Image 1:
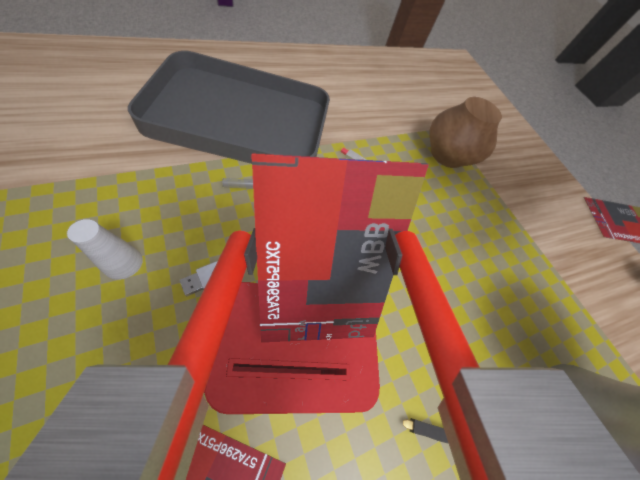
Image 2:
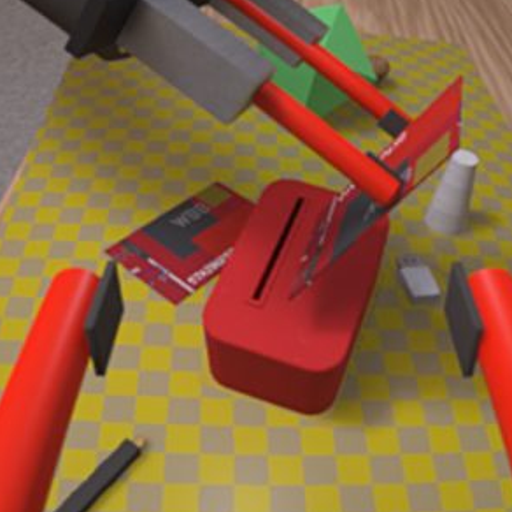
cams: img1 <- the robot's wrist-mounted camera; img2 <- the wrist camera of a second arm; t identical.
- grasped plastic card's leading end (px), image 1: (319, 339)
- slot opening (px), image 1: (293, 369)
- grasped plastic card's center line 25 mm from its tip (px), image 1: (324, 302)
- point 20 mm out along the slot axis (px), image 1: (307, 368)
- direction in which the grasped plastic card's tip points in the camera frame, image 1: [-0.09, 0.83, 0.55]
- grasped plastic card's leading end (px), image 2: (304, 254)
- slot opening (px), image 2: (279, 245)
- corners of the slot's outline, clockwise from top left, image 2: (298, 196), (305, 198), (258, 300), (251, 298)
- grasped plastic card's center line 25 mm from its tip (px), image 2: (344, 217)
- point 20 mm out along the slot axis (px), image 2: (280, 214)
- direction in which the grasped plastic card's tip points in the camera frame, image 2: [-0.55, 0.51, 0.65]
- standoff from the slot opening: 10.7 mm
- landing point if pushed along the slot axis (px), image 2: (303, 270)
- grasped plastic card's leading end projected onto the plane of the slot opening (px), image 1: (311, 341)
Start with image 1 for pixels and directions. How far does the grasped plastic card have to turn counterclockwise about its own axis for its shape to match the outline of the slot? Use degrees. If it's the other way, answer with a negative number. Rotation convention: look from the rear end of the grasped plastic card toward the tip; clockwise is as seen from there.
-1
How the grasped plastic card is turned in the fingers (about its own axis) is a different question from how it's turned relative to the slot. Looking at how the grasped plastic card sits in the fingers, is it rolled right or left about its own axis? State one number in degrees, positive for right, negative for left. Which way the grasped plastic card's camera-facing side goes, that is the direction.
7
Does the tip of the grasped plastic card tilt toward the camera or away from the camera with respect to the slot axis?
away
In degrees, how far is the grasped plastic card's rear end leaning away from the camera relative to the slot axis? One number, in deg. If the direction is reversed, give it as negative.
-9
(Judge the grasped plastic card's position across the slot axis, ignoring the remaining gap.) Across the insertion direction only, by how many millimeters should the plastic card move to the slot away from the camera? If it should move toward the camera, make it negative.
-11.2 mm
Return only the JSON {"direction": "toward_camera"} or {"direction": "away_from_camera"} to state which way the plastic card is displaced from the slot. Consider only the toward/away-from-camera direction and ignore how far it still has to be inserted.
{"direction": "away_from_camera"}
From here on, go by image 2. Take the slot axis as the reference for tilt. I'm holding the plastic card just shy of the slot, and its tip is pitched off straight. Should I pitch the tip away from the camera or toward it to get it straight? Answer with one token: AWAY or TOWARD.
AWAY
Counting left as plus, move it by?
10.1 mm
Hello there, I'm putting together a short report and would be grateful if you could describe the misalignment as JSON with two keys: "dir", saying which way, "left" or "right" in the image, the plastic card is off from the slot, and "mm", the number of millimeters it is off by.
{"dir": "right", "mm": 10.1}
